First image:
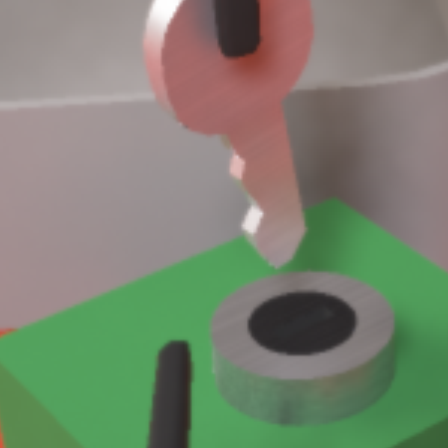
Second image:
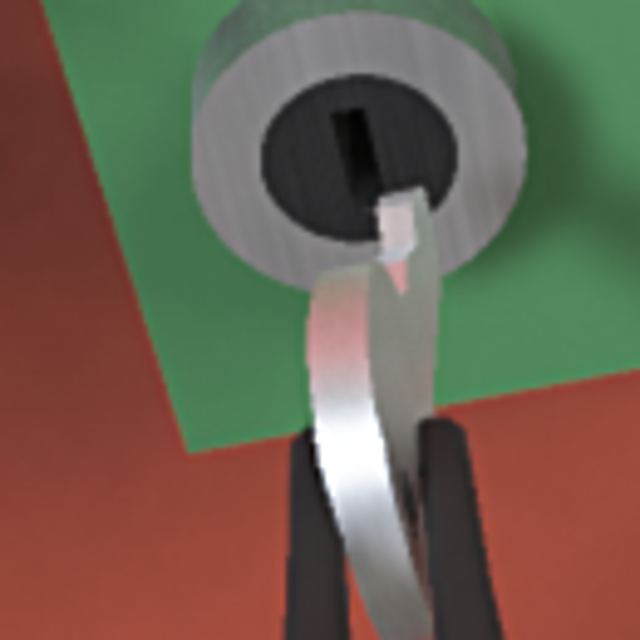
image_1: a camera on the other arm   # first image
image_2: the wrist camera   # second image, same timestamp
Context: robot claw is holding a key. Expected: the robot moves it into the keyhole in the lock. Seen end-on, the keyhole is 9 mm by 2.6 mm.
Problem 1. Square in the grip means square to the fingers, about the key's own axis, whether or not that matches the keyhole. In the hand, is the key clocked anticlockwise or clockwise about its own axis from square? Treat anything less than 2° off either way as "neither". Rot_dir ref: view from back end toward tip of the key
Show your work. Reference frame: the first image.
Across its tip, its midline runs from (271, 264) to (286, 254)
Square in the fingers, that would run from (269, 263) to (287, 255)
So it's rolled about 11° anticlockwise
Answer: Anticlockwise
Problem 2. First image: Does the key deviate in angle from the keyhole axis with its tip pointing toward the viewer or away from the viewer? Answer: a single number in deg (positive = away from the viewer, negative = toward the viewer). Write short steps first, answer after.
If it were straight, the key would be seen about 57° from end-on
It's seen about 48° from end-on
Its back end leans 57 - 48 = 9° toward the viewer, so its tip points away from the viewer
Answer: 9
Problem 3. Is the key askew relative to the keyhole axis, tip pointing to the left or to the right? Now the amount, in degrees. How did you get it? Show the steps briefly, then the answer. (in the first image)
Tip at (278, 259)
30 mm back along its center line: (239, 75)
If it were straight, that would be at (264, 53)
The difference has a component of 26.1 px to the left
At about 8.37 px/mm, that's 26.1 / 8.37 = 3.1 mm
Its back end leans asin(3.1 / 30) = 6° that way, so its tip points to the right
Answer: Right, 6°
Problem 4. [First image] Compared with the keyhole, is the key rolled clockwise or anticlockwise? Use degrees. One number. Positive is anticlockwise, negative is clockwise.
3
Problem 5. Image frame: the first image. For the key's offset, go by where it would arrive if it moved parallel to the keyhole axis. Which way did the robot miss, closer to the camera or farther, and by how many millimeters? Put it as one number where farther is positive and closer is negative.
+2.6 mm
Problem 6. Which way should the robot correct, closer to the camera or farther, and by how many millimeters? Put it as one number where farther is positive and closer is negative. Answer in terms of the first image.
-2.6 mm
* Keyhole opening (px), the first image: (302, 322)
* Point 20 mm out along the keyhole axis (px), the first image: (294, 195)
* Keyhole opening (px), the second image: (359, 160)
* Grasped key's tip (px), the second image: (411, 206)
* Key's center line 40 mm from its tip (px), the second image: (382, 496)
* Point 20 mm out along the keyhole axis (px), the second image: (371, 317)
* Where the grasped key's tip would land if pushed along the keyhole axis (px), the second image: (404, 142)
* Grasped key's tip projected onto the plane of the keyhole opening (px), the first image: (282, 312)
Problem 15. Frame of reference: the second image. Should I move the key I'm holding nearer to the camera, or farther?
I should move it farther.
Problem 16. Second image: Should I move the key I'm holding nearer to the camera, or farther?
I should move it farther.
